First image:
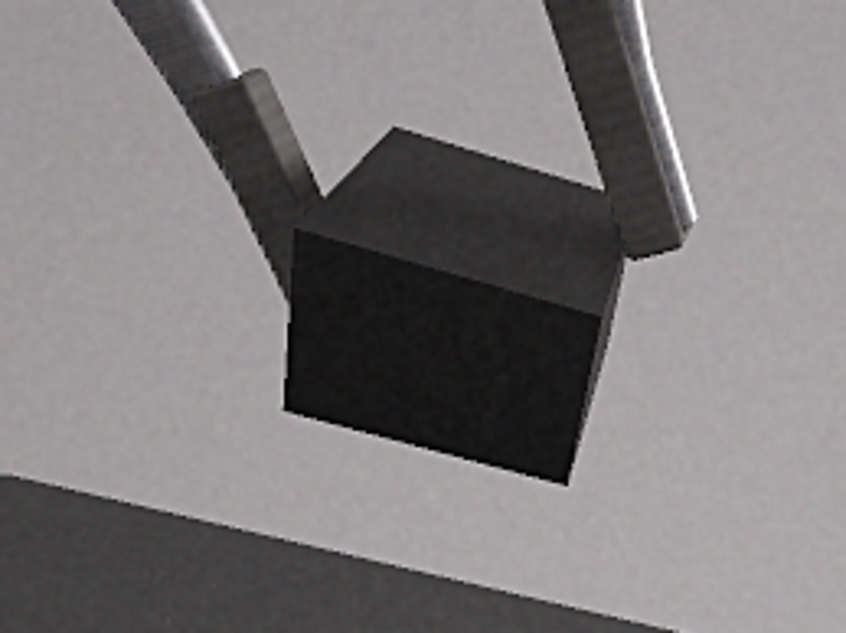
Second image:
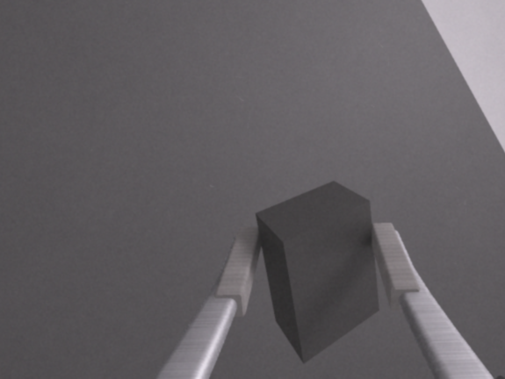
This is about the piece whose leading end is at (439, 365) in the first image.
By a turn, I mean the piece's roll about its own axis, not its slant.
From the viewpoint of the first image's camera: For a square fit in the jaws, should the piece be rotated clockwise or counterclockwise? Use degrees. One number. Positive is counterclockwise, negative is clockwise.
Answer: 32
